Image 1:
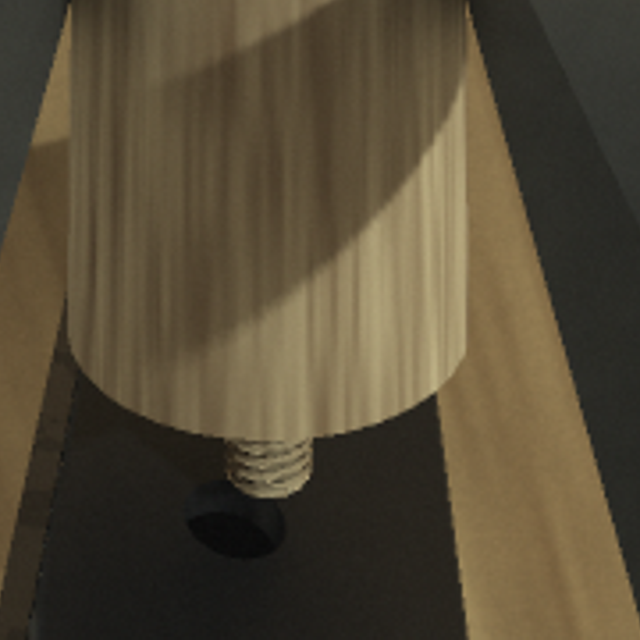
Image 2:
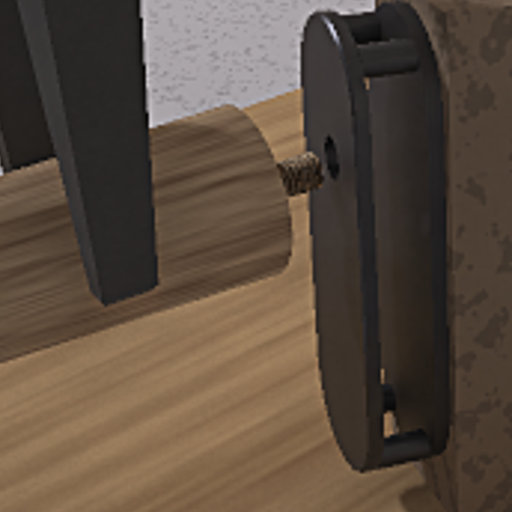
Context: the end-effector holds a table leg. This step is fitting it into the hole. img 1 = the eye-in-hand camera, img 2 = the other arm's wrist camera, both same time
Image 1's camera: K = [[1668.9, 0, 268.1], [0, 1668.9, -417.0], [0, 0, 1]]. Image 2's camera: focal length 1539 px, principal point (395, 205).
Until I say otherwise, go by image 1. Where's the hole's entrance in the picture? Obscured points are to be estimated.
(235, 518)
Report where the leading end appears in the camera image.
(268, 471)
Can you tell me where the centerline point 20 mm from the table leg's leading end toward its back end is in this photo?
(268, 189)
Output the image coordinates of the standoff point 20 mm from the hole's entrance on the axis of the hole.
(297, 250)
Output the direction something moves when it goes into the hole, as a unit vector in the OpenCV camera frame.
[-0.20, 0.96, 0.18]
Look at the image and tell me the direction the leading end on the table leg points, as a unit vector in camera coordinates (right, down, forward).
[0.00, 0.99, 0.12]
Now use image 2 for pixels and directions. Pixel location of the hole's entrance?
(331, 158)
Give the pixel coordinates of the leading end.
(314, 169)
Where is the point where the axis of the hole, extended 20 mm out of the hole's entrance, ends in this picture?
(202, 178)
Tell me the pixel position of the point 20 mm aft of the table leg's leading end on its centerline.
(196, 207)
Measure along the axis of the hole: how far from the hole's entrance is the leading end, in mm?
2.3 mm
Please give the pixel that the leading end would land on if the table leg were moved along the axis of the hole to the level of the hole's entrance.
(329, 167)
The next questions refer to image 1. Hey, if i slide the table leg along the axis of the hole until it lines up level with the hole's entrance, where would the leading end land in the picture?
(261, 500)
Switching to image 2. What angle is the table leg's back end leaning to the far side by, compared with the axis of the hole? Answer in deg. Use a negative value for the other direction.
-10
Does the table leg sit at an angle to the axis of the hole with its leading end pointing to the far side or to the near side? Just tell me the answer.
far side
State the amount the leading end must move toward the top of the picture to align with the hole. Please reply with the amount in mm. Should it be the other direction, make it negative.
1.3
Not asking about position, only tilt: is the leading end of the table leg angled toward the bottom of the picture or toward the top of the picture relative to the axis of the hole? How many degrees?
8° up
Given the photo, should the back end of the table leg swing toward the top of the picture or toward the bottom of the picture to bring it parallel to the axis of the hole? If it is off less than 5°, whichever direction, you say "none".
up
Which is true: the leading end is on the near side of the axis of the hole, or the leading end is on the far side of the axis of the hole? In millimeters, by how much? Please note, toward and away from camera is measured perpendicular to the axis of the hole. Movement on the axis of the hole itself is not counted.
2.4 mm to the far side
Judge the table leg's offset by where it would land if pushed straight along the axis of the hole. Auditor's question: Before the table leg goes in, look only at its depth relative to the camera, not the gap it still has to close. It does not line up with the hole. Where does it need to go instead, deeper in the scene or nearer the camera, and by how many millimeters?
Nearer the camera, 2.4 mm
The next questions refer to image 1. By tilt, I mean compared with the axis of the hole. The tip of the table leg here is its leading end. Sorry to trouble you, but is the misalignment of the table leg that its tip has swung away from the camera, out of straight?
No
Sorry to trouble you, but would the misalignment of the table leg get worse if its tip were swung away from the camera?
No
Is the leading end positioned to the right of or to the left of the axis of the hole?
right
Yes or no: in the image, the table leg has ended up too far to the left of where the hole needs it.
No
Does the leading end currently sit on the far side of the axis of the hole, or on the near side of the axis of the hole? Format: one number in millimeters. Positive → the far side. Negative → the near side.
2.3
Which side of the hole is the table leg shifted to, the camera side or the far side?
The far side, 2.3 mm.
